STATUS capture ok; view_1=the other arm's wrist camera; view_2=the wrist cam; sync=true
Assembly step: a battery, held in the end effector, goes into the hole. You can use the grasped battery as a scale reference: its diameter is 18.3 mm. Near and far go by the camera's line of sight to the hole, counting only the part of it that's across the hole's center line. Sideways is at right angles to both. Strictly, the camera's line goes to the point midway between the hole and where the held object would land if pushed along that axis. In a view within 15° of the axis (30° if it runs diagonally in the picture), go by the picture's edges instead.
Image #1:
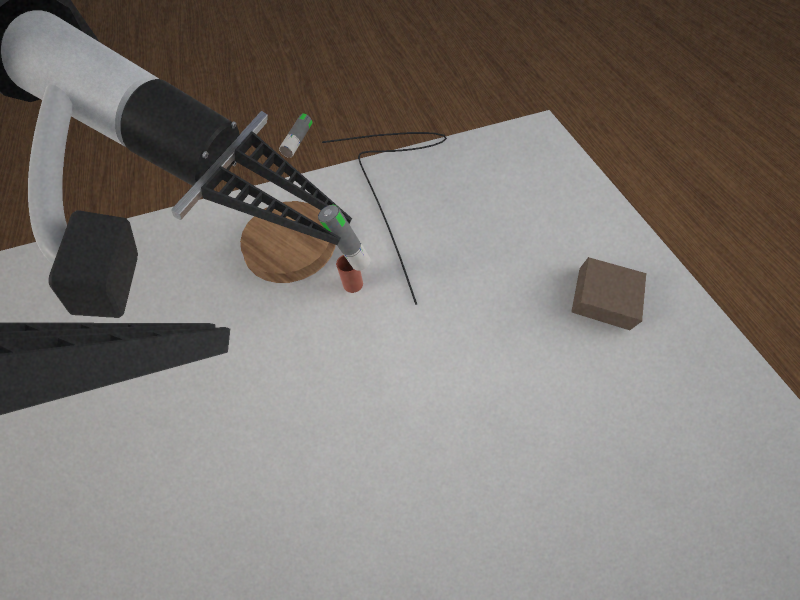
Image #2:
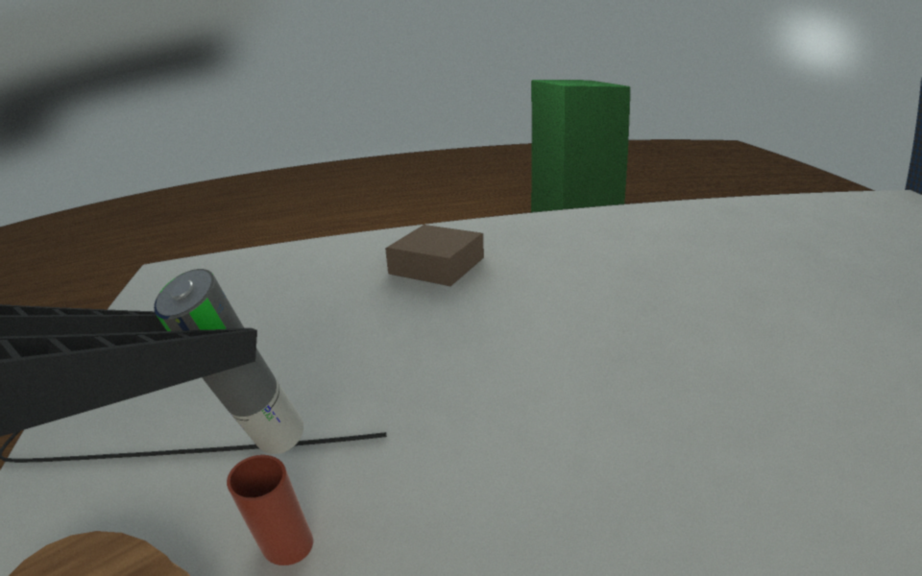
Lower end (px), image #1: (361, 262)
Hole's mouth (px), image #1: (347, 263)
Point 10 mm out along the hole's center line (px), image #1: (345, 257)
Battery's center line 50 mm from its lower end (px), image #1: (337, 226)
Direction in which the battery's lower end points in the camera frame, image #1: [0.31, 0.50, 0.81]
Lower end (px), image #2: (279, 431)
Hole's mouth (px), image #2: (256, 476)
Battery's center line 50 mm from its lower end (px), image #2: (208, 332)
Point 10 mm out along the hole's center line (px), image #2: (247, 455)
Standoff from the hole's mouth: 8.4 mm
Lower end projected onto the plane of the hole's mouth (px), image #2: (285, 448)
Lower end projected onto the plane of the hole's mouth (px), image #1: (362, 267)
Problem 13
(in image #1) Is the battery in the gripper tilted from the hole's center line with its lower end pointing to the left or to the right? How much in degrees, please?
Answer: Right, 15°
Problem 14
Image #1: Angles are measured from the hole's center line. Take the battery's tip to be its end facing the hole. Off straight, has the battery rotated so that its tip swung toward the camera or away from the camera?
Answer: Toward the camera
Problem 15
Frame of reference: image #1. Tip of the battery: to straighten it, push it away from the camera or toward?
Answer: Away
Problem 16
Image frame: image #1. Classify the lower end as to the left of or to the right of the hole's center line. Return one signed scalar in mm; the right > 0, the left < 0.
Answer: 12.8
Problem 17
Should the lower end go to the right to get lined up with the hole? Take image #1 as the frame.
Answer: No
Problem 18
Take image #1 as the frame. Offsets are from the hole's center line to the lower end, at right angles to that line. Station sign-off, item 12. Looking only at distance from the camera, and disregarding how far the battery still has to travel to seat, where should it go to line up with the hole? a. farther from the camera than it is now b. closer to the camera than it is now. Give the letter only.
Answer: a
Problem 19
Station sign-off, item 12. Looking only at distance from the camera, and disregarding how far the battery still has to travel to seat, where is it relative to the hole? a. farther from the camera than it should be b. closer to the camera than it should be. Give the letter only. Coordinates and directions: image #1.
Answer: b
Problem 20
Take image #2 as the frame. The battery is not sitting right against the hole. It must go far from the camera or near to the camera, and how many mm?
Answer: Near to the camera, by 8.2 mm.
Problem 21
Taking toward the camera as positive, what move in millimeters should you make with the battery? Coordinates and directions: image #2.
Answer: 8.2 mm
